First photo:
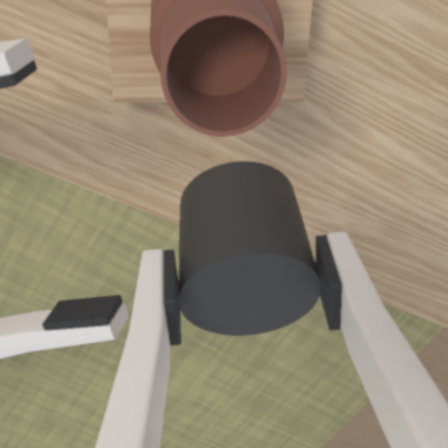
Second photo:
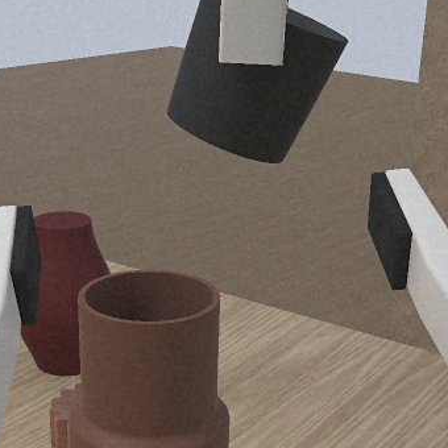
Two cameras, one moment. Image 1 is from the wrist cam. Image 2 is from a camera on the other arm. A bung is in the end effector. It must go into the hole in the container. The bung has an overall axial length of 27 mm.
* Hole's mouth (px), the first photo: [223, 76]
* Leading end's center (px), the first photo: [237, 202]
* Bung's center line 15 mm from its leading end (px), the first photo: [244, 254]
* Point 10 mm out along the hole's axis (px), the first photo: [226, 90]
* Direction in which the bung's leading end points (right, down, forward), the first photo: [-0.09, -0.86, 0.51]
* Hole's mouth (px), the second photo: [149, 295]
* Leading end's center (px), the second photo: [225, 134]
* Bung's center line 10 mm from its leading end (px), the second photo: [244, 89]
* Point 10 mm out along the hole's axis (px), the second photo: [149, 253]
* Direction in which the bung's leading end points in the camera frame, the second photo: [-0.36, 0.84, 0.41]
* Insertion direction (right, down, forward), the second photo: [-0.01, 0.91, 0.41]
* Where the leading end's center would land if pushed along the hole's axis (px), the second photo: [220, 299]
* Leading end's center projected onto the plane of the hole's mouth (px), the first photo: [226, 137]
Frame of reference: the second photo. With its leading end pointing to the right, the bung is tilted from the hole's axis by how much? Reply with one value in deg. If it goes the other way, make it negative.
-21
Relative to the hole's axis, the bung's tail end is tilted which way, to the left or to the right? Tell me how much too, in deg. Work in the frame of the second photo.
Right, 21°
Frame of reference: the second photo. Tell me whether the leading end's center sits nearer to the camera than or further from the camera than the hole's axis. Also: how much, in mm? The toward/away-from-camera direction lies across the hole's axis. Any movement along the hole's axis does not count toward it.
Nearer, 2.1 mm
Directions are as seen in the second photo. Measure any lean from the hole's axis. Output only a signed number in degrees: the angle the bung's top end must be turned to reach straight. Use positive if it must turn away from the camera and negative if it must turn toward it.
2
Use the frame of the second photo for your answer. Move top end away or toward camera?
away
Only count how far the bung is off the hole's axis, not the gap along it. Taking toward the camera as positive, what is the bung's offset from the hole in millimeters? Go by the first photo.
-16.1 mm
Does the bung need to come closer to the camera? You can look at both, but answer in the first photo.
Yes.
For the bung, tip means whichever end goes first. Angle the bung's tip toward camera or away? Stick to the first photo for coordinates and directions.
away
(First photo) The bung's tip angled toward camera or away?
toward
